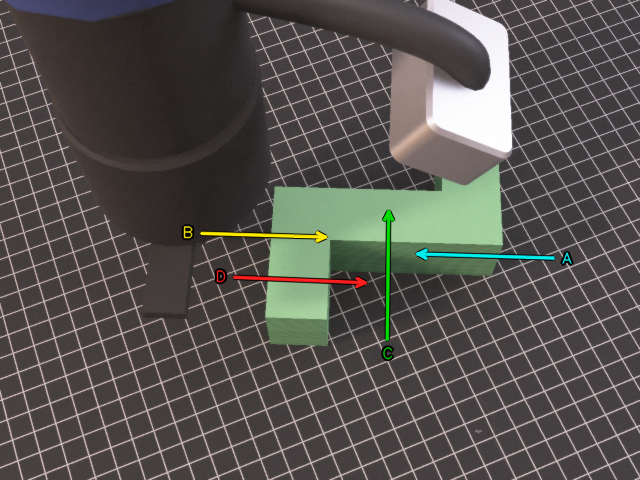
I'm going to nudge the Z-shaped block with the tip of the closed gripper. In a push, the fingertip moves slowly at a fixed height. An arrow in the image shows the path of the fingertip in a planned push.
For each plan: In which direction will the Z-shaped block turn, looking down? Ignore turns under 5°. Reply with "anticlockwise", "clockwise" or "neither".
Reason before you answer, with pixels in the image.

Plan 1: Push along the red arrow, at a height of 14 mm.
Center of mass: (385, 231)
Path: (234, 277) to (364, 282)
Looking along the push, its line passes 24 mm right of the center of mass.
Pushing on the right turns it counterclockwise.
Answer: anticlockwise
